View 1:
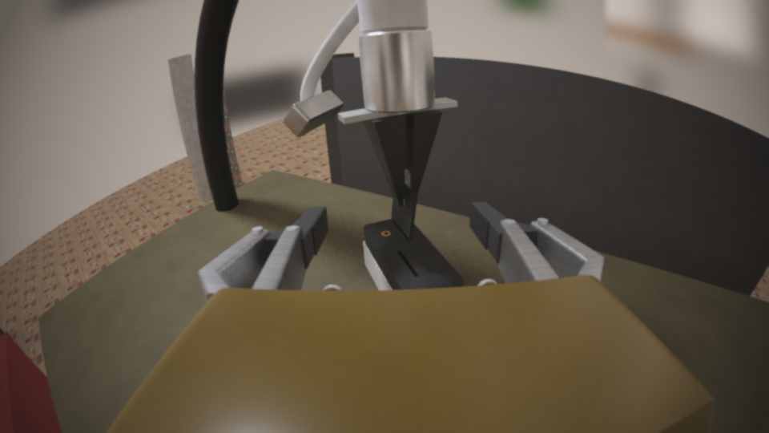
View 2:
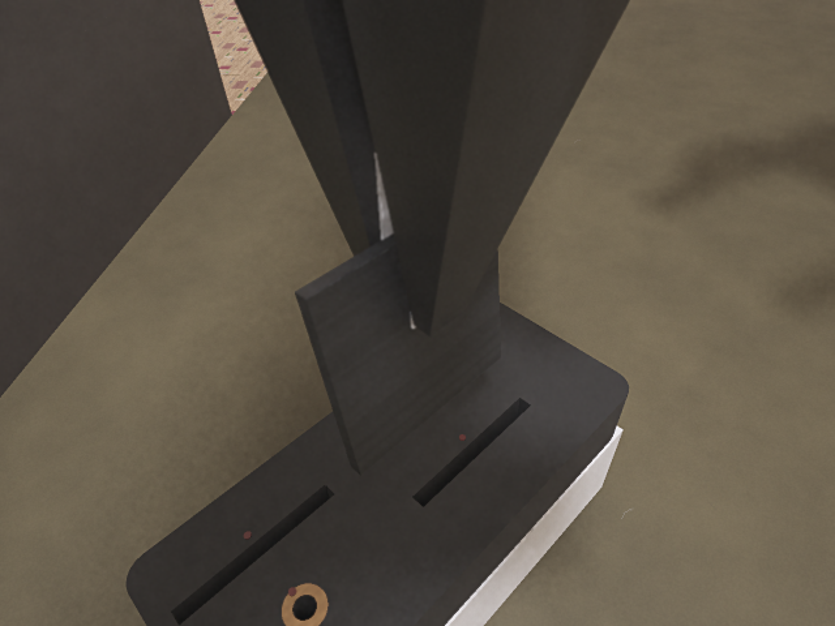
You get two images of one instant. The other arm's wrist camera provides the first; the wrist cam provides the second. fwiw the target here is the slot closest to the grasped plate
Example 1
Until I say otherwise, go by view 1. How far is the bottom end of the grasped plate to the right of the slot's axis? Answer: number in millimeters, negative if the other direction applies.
-7
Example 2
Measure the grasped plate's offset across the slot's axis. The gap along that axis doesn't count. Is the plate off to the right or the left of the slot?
It's off to the left.
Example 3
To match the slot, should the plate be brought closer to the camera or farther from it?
Closer
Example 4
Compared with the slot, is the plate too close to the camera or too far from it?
Too far
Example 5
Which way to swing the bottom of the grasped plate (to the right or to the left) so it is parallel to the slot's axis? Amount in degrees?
Right, 6°
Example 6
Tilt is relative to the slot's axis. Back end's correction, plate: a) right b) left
b
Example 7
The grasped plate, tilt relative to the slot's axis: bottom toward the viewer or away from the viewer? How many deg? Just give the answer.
Toward, 2°
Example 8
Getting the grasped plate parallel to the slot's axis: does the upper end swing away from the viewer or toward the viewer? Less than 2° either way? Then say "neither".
Toward
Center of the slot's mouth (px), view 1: [407, 262]
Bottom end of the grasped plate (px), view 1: [401, 227]
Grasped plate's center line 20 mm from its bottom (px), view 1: [402, 210]
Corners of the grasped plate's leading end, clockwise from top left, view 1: [391, 217], [393, 216], [412, 238], [408, 239]
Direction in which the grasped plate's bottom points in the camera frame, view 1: [-0.07, 0.87, 0.48]
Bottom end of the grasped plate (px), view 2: [431, 408]
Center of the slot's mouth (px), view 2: [475, 448]
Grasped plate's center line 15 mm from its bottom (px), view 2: [424, 362]
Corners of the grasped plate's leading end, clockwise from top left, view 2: [351, 467], [490, 352], [501, 358], [361, 476]
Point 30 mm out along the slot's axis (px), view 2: [478, 382]
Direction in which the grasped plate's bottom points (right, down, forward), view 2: [0.12, 0.76, 0.64]
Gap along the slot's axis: 35 mm
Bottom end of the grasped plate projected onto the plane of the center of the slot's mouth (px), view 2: [435, 485]
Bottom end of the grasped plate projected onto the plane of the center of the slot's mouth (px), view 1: [401, 254]
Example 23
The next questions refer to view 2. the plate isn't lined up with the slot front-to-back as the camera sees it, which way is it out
forward, toward the camera
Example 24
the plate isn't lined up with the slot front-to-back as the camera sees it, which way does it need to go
back, away from the camera
